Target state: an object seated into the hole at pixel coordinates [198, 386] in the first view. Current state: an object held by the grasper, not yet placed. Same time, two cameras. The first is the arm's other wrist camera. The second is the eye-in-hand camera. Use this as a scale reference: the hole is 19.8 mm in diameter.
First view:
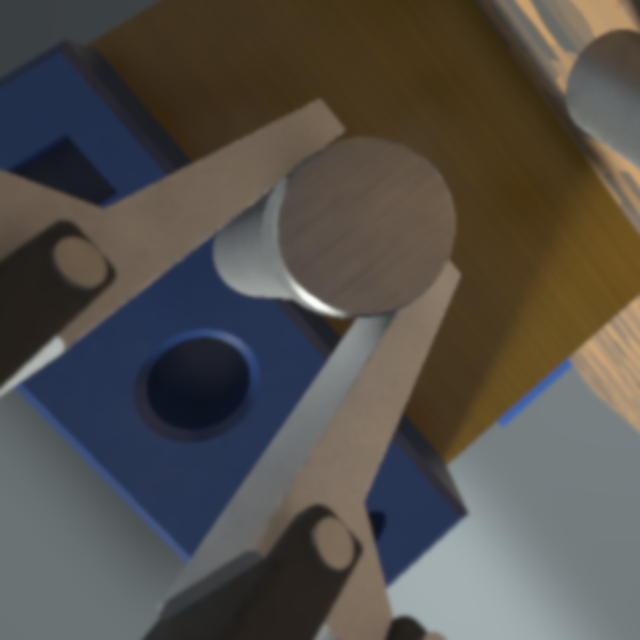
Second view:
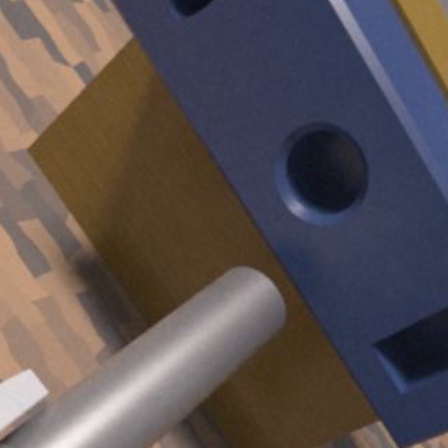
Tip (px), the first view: (266, 247)
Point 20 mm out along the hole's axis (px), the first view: (190, 416)
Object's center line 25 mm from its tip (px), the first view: (288, 243)
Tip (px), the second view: (252, 302)
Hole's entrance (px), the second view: (320, 175)
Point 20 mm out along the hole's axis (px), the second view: (286, 193)
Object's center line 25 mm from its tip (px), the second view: (189, 354)
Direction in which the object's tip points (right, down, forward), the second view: [0.53, -0.54, 0.66]
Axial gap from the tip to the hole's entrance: 11 mm
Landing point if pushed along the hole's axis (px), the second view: (271, 287)
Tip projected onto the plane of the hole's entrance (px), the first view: (266, 240)
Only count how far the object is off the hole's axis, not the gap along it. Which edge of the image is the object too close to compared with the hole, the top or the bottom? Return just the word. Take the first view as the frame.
top
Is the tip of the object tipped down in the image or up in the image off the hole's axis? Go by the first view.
Down
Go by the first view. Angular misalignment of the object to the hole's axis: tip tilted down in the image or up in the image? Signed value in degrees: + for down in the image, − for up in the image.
10
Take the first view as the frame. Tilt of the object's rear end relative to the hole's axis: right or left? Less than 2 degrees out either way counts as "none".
Right
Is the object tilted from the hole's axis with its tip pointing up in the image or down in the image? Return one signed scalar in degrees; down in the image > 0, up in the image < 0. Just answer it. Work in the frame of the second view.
-10
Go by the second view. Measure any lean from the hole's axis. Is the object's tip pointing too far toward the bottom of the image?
No
